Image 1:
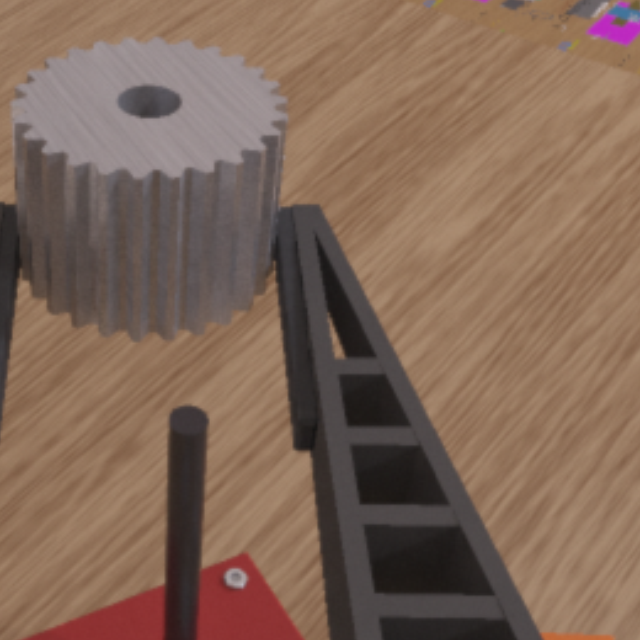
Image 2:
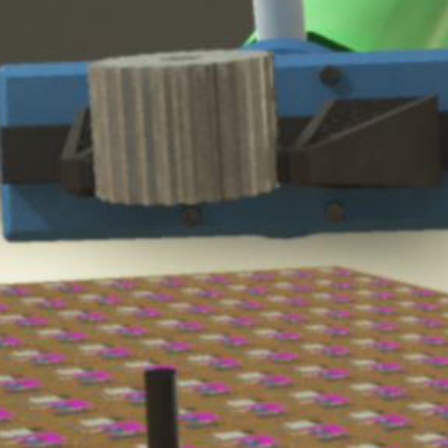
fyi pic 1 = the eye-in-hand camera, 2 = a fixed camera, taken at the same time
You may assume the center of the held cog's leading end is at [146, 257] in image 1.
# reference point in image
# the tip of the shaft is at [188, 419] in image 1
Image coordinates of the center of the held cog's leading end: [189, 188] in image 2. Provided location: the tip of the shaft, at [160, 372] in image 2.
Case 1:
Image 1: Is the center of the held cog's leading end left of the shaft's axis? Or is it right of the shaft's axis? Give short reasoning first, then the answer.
Leading end at [146, 257], shaft at [188, 419]
Gap along the axis ≈ 29.5 mm
Pushed straight on, it lands at [144, 432]
Its miss has a component of 43.6 px left
Scale that way ≈ 7.57 px/mm
Offset = 43.6 / 7.57 = 5.8 mm
So: Left

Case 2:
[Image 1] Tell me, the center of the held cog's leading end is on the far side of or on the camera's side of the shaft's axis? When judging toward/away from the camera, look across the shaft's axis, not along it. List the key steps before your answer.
Image 1: leading end at [146, 257], shaft at [188, 419]
Image 2: leading end at [189, 188], shaft at [160, 372]
Let g be the gap along the axis, d the offset away from image 1's camera, and s the offset to the right in image 1
s ≈ -5.8 mm
In image 1 it looks 18.5 mm out along the axis: 0.69 g + 0.72 d + 0.02 s = 18.5
In image 2 it looks 28.8 mm out along the axis: 0.96 g - 0.26 d + 0.05 s = 28.8
Solving: g = 29.6 mm, d = -2.5 mm
So: Camera's side
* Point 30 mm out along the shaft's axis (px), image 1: [195, 241]
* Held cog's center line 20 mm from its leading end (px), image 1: [149, 110]
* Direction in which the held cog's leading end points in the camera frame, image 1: [-0.01, 0.82, 0.57]
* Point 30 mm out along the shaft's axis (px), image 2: [150, 188]
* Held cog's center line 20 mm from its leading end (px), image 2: [181, 65]
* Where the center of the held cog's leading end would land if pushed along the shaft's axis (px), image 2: [198, 367]

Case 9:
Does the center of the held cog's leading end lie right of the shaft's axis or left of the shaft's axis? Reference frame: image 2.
Right

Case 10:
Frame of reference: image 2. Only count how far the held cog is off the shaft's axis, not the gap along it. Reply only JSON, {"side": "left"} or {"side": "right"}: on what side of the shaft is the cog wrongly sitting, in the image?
{"side": "right"}
